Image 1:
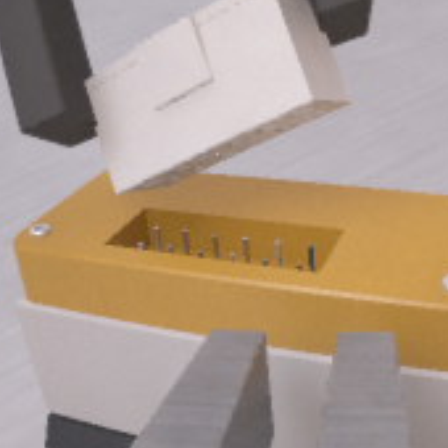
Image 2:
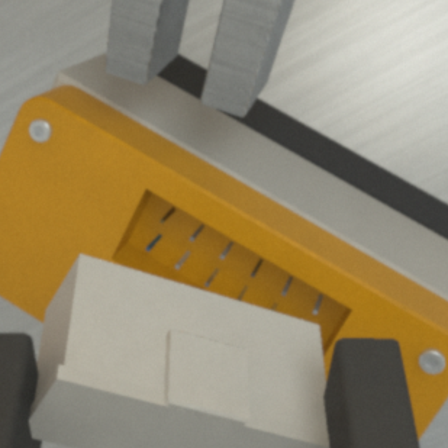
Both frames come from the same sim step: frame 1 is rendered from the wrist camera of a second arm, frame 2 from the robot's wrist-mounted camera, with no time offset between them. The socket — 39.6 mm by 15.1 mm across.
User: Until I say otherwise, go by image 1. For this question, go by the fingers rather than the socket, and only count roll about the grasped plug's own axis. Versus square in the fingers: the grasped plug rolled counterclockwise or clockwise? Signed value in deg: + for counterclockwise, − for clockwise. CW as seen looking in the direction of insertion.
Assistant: -24
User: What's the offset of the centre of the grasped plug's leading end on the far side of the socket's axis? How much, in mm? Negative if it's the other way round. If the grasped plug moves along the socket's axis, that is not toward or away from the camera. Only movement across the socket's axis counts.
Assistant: -1.3
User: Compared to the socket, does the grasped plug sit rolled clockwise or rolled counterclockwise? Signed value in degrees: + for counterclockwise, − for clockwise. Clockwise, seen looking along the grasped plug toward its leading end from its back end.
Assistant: -4
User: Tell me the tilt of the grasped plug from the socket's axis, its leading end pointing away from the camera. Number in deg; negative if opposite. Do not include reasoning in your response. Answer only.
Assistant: -29
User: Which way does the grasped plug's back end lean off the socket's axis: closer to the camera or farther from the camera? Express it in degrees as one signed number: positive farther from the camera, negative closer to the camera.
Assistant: 29
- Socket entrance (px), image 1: (222, 237)
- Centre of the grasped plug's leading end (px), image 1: (229, 149)
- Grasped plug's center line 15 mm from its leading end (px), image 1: (201, 64)
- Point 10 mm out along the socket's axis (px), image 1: (216, 183)
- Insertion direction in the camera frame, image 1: [-0.02, 0.89, 0.45]
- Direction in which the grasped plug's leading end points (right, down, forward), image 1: [0.34, 0.94, 0.03]
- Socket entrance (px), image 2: (227, 283)
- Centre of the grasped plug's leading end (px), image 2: (184, 315)
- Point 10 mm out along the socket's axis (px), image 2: (211, 308)
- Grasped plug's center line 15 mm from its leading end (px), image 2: (182, 406)
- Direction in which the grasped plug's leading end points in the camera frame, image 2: [0.00, -0.65, 0.76]
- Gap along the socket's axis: 16.1 mm
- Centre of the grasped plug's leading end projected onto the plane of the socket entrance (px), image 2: (212, 274)
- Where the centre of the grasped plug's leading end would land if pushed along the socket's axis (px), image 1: (237, 238)
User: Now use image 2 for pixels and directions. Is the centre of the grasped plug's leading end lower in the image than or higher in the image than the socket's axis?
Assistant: Higher
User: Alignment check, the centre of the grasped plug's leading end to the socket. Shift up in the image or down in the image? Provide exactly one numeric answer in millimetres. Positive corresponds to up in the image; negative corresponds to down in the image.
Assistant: -1.3
